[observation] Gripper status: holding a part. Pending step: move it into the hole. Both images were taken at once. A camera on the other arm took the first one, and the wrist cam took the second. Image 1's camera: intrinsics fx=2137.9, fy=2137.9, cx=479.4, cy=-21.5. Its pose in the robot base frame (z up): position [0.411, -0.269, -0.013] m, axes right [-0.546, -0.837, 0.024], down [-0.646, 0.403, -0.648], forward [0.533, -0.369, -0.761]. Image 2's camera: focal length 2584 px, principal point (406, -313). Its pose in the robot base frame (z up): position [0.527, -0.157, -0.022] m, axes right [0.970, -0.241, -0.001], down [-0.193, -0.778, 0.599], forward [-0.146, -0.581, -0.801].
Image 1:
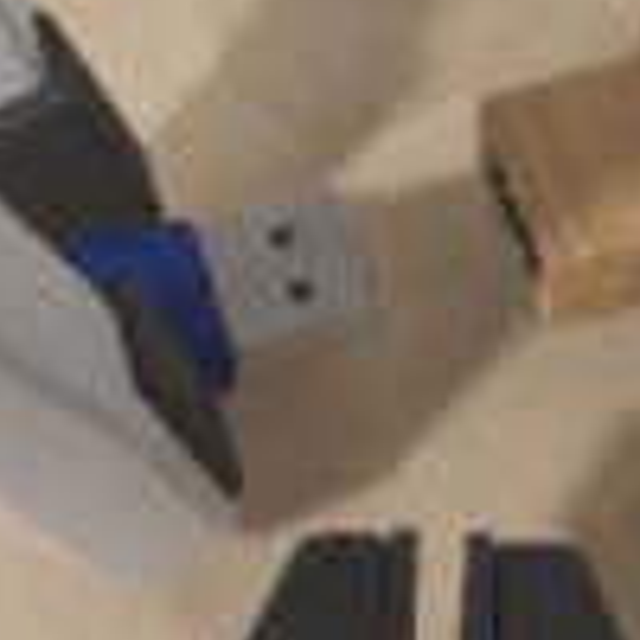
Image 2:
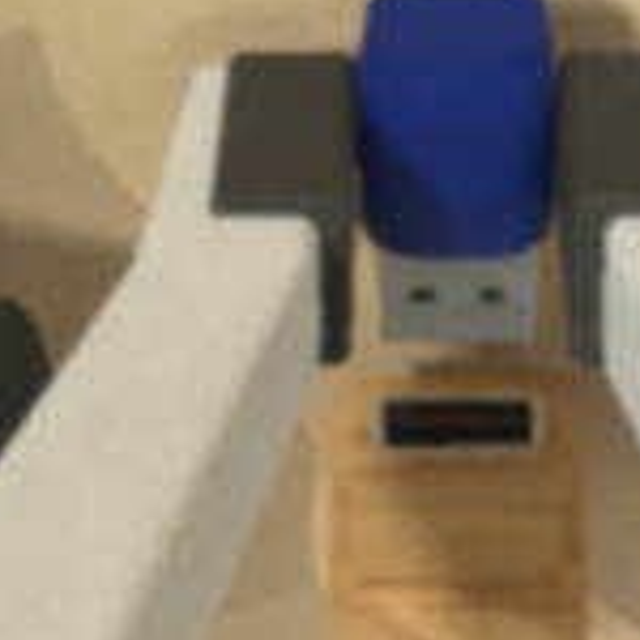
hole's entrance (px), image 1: (512, 215)
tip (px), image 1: (361, 259)
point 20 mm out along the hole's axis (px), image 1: (272, 284)
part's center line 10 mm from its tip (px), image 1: (238, 295)
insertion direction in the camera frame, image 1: [0.94, -0.24, 0.24]
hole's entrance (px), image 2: (457, 422)
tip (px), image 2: (456, 320)
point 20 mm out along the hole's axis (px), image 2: (457, 258)
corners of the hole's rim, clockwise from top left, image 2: (382, 399), (531, 398), (534, 446), (382, 447)
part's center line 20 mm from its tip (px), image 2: (456, 143)
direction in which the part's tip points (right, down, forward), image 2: [0.01, 0.80, 0.60]
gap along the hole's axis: 12.8 mm
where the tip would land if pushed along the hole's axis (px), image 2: (456, 423)
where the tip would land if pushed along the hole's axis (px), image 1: (513, 215)
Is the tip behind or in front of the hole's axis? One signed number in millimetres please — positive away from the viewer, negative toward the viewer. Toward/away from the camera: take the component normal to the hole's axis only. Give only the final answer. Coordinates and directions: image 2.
0.0
